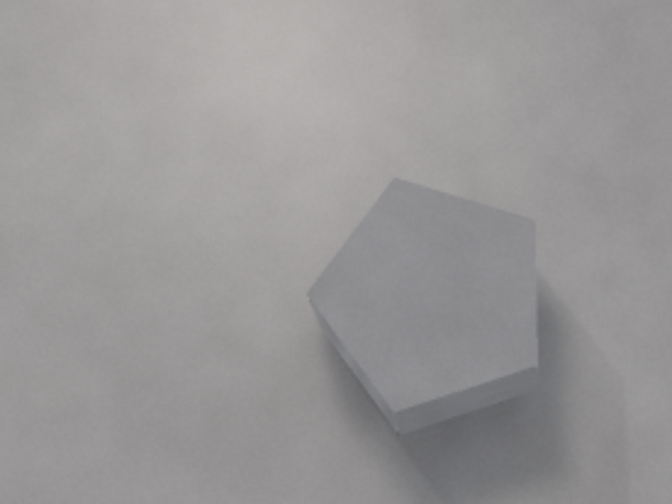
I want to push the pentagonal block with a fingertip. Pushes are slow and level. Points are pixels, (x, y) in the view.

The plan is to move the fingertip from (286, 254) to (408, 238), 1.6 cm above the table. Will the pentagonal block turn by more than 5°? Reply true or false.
true

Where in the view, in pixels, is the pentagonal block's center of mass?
(434, 309)

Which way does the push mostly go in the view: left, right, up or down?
right
